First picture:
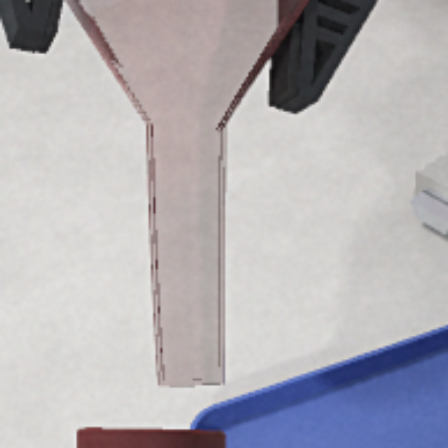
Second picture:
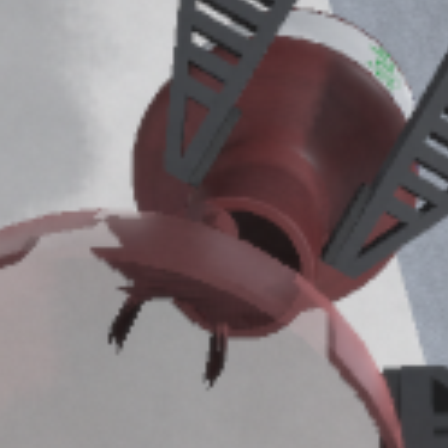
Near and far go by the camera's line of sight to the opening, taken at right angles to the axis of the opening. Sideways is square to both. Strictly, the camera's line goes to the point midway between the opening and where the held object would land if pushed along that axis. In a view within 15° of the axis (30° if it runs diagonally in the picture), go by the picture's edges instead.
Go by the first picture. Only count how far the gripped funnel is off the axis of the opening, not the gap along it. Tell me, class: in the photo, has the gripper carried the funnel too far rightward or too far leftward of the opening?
It has carried it too far rightward.
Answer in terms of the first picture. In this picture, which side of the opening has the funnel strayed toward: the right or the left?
It has strayed toward the right.
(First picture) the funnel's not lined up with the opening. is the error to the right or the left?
to the right
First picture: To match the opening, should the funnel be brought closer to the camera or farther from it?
Farther
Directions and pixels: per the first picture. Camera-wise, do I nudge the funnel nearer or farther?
farther
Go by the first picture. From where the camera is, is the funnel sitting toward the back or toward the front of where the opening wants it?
front
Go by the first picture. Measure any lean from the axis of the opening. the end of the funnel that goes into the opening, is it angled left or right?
right
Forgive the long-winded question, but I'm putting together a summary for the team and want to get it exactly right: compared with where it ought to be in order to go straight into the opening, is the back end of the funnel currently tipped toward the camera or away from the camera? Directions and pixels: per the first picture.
Toward
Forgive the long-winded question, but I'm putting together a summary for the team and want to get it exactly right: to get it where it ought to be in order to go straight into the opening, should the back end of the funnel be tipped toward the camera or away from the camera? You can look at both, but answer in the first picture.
Away
